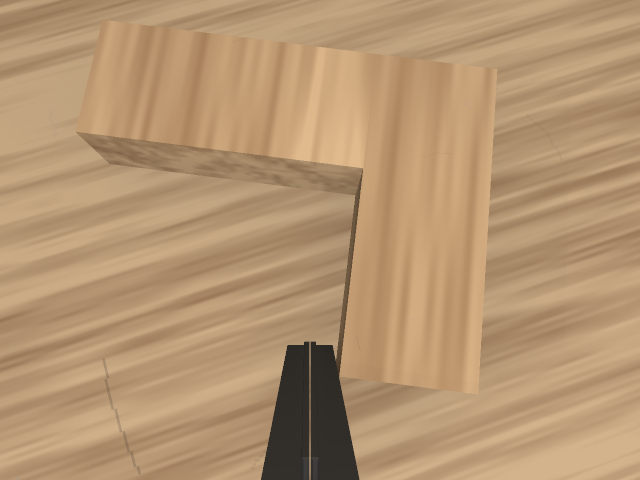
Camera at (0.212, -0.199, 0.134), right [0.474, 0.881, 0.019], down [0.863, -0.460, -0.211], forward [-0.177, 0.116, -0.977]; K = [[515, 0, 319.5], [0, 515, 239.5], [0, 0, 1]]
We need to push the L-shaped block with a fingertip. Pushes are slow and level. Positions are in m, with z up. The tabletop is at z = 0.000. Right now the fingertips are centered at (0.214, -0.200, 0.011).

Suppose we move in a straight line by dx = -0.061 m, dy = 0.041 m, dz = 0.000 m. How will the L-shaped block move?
It slides along with almost no turn.
